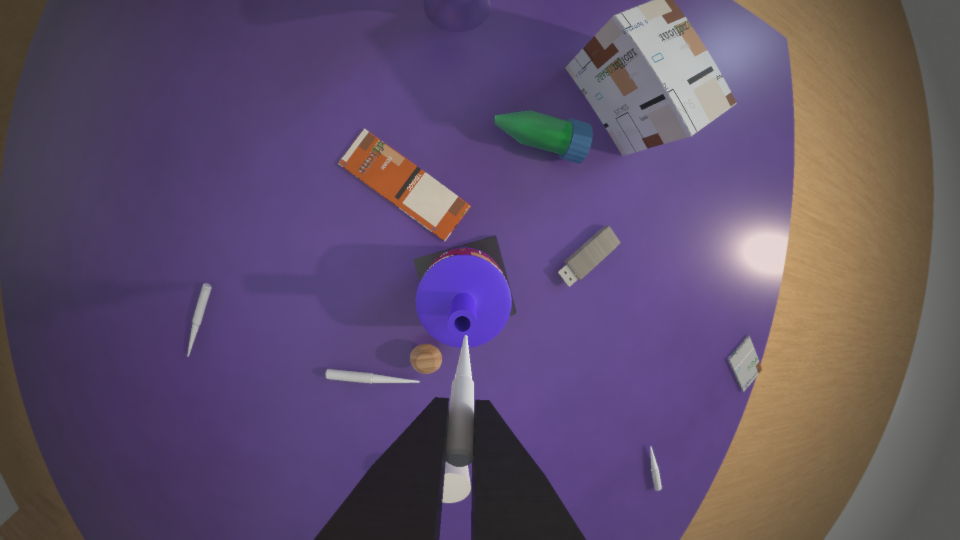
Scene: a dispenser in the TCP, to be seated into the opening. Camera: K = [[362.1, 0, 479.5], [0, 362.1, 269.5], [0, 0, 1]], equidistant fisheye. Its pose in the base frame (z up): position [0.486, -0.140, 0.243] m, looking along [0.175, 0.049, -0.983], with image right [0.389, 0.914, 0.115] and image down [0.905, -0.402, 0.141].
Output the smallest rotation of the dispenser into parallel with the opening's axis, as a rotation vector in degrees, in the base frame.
[-5, -8, -1]
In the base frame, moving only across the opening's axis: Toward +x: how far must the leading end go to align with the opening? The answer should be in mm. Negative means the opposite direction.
-1.0
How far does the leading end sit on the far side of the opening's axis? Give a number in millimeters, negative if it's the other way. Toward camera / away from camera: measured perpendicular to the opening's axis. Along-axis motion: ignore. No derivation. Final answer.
0.3
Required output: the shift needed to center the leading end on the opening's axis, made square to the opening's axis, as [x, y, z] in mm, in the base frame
[-1.0, -1.4, -0.1]
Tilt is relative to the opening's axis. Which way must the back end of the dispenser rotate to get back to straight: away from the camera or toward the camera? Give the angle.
Toward the camera, 9.0°
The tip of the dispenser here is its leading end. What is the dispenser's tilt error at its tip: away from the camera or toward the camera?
The tip is off by 9.0° toward the camera.
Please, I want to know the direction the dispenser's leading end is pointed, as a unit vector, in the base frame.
[-0.12, 0.17, -0.98]
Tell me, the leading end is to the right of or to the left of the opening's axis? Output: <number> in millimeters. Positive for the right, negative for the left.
1.7
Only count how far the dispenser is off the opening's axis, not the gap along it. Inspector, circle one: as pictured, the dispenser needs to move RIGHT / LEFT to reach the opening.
Left
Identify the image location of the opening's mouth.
[462, 324]
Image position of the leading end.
[465, 336]
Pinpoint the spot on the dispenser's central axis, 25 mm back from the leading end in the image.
[463, 369]
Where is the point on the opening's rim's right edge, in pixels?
[470, 324]
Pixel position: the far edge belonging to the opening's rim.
[462, 331]
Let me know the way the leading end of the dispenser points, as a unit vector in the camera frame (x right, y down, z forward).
[-0.01, -0.32, 0.95]
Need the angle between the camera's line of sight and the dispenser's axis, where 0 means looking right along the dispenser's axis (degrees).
29.0
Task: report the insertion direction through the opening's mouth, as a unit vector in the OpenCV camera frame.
[-0.03, -0.17, 0.99]
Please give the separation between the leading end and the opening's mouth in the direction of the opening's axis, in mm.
15.7
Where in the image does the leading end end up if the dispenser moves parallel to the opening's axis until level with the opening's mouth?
[465, 324]
